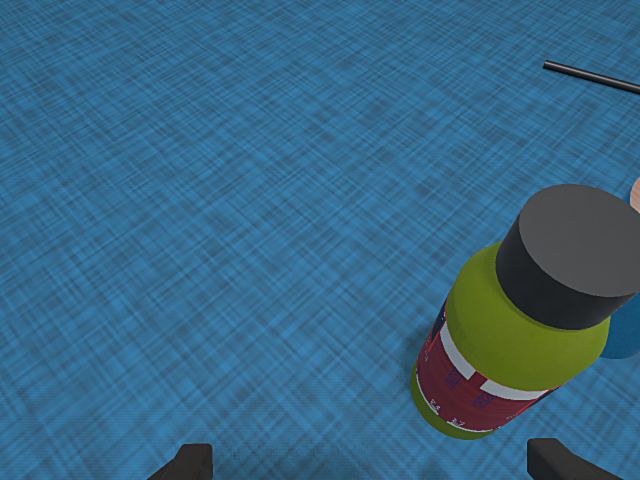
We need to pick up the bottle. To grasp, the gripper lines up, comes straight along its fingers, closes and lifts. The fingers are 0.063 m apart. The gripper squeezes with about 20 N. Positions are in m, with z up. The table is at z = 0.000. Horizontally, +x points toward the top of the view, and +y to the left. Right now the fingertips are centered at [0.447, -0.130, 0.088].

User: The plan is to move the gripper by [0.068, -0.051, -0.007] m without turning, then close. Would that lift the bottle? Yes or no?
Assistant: Yes
